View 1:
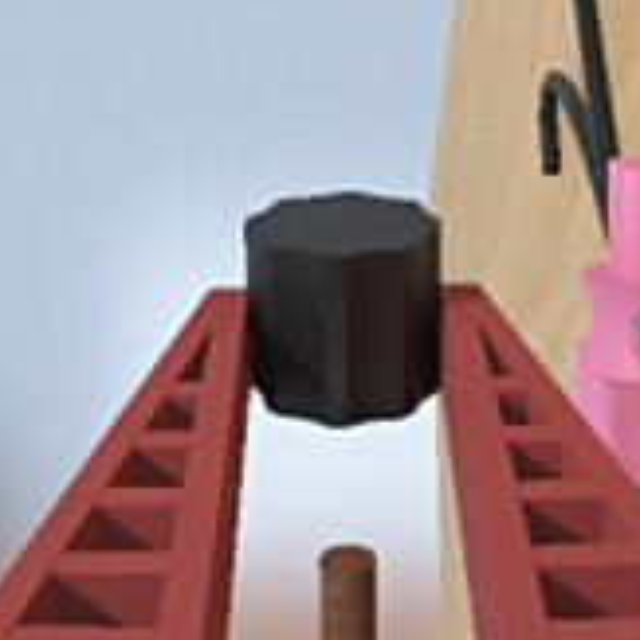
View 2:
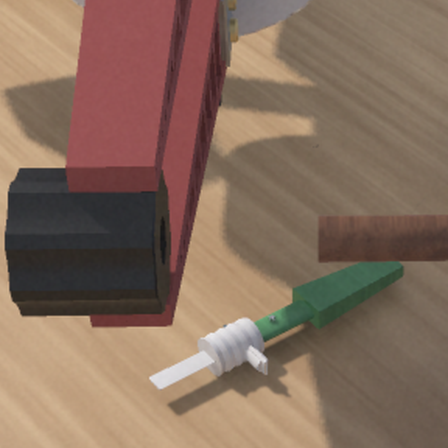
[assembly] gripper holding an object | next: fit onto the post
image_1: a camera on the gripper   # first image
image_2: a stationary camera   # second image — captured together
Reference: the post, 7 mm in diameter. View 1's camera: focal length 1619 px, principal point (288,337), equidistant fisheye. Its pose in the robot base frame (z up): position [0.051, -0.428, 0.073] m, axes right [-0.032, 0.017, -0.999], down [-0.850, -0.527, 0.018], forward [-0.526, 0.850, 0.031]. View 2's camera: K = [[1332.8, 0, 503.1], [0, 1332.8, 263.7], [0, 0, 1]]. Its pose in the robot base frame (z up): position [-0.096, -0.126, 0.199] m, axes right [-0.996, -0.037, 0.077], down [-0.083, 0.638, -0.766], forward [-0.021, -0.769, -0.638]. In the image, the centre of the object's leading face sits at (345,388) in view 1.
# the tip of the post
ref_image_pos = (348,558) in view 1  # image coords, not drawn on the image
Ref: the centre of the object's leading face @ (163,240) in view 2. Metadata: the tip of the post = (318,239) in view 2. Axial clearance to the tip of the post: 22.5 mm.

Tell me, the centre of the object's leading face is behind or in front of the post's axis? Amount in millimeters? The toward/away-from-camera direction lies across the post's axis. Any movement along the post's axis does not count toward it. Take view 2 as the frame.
0 mm

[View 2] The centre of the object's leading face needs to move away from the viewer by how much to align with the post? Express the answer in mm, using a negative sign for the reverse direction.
0
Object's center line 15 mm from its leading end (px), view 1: (343,263)
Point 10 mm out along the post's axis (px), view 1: (347,485)
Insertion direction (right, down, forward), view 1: [0.03, 0.92, 0.39]
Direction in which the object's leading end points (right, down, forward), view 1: [0.03, 0.92, 0.39]
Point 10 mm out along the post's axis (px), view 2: (249,239)
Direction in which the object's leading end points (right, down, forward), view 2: [0.99, -0.01, 0.14]
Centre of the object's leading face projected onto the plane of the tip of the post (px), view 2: (318,239)
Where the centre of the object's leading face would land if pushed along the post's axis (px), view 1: (348,558)
